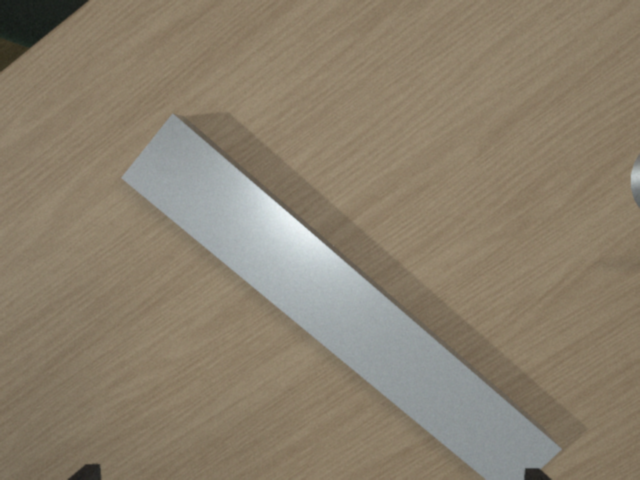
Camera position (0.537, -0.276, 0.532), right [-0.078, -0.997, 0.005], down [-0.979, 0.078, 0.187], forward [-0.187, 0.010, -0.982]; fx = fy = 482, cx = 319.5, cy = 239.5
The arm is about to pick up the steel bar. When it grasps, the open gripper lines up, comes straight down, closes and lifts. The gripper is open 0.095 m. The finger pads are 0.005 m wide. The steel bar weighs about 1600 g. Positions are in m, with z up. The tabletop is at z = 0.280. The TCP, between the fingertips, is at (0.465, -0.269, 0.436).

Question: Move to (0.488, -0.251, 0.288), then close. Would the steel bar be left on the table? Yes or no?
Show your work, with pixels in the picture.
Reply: Open fingertips: (184, 246) and (368, 249)
Their height above the table: 0.008 m
Way in: clear.
The fingers overlap it by 0.011 m from their tips.
They meet a corner or a slope.
That's too steep for friction to hold.
Answer: Yes
